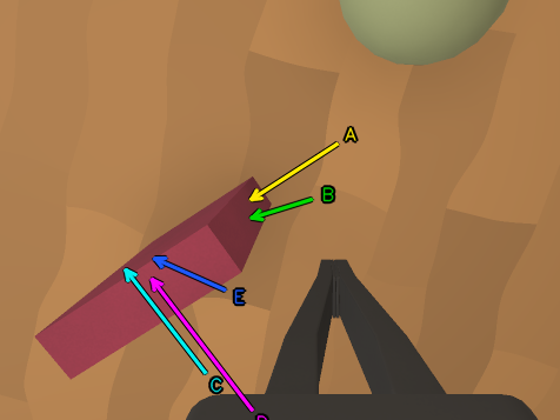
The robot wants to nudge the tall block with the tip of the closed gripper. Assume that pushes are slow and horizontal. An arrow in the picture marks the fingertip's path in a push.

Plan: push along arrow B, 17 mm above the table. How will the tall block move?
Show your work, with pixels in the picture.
The push goes from (311, 199) to (252, 217).
In the picture, it goes mostly left.
The center of mass is at (184, 252). Projected to the push's height, it's at (202, 233).
The push's line passes through the center of mass.
Pushing left, through the center of mass, slides it with almost no turn.
Answer: It slides along with almost no turn.
